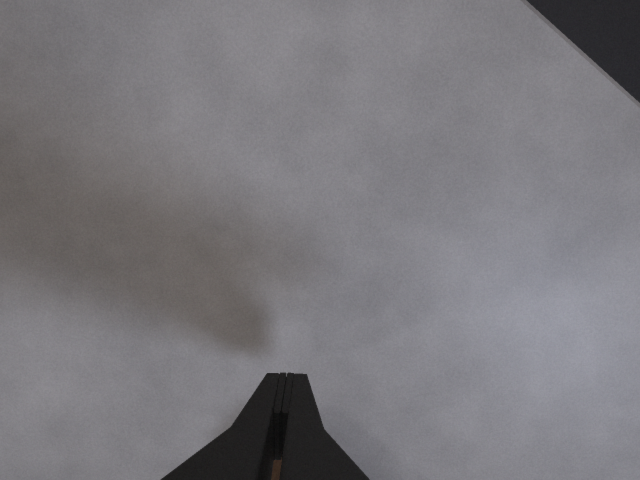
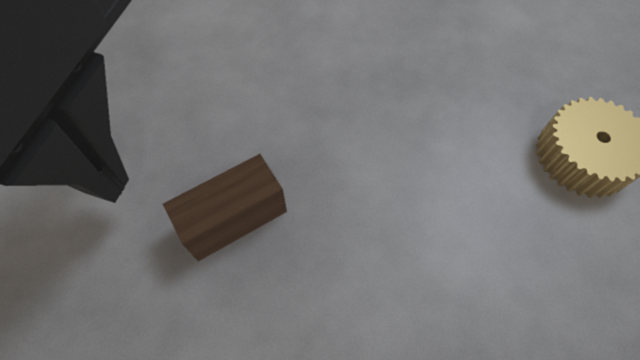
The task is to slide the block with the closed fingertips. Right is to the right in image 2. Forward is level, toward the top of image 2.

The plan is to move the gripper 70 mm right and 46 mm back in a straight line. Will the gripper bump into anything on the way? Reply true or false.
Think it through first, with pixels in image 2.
Path of the gripper's tip: (107, 186) to (247, 283)
Height above the table: 24 mm to 24 mm
After 24 mm, a finger hits the block at (163, 204).
Answer: true
